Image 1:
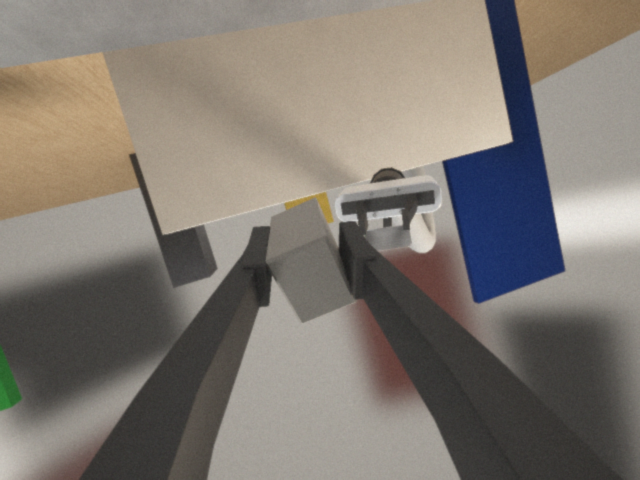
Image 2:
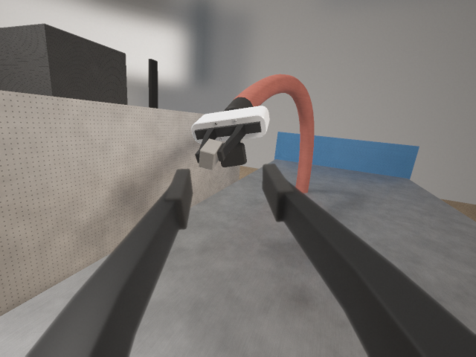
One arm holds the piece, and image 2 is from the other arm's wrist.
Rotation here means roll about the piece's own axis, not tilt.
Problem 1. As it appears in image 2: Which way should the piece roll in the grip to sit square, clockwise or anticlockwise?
anticlockwise

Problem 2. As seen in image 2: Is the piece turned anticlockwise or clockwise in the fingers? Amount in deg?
22 degrees clockwise
